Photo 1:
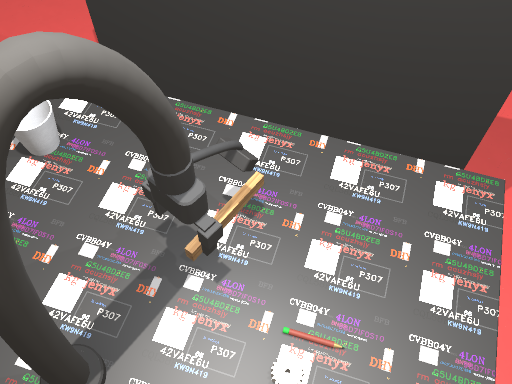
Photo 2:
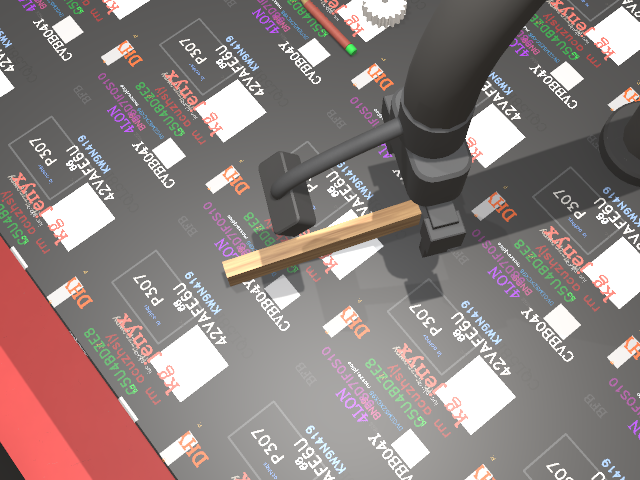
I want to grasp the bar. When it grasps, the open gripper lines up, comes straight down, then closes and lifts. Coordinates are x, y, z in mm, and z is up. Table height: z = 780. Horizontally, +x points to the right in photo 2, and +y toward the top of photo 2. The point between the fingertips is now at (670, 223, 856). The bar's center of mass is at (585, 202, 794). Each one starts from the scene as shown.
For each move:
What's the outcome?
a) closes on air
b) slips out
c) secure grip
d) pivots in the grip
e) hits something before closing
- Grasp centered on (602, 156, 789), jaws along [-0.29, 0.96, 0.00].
e
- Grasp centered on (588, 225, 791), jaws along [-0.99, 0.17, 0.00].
e
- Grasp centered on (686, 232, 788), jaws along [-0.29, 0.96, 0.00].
c
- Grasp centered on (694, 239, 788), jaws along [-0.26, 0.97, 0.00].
a
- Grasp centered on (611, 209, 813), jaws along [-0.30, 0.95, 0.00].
a
